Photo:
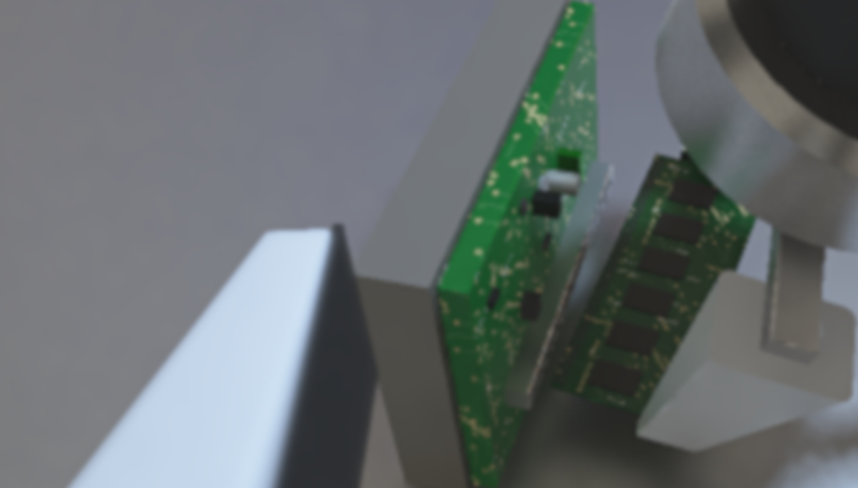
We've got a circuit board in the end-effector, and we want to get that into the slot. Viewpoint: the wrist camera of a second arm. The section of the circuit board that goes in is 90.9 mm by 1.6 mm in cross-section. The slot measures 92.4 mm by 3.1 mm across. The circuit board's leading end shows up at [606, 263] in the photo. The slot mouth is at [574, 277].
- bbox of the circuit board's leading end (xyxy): [552, 158, 653, 381]
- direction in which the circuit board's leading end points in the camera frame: [-0.93, -0.27, 0.24]
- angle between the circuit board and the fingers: 69°
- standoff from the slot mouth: 7.1 mm
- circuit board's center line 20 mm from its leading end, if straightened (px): [670, 274]
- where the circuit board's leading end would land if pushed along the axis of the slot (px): [583, 259]
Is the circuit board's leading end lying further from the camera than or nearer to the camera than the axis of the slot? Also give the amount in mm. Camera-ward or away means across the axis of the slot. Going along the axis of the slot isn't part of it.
Can't tell exactly from this view: probably between 5.0 mm nearer and 11.0 mm further. I'd look again from closer, or from another side.
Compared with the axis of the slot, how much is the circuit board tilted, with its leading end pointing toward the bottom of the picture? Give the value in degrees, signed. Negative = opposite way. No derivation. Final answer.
-5
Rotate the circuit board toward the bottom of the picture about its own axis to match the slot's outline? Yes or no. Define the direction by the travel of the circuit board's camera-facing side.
no
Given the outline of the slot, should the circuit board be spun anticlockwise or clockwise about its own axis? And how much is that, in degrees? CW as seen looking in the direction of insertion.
clockwise, 9°
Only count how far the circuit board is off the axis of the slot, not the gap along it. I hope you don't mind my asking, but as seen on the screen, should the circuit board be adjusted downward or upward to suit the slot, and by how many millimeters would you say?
Downward, 5.6 mm
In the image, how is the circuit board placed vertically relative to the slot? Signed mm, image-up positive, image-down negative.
+5.6 mm
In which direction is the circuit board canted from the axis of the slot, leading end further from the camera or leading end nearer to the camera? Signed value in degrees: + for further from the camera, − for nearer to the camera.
5
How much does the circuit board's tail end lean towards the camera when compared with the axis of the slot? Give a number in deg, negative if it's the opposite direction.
5
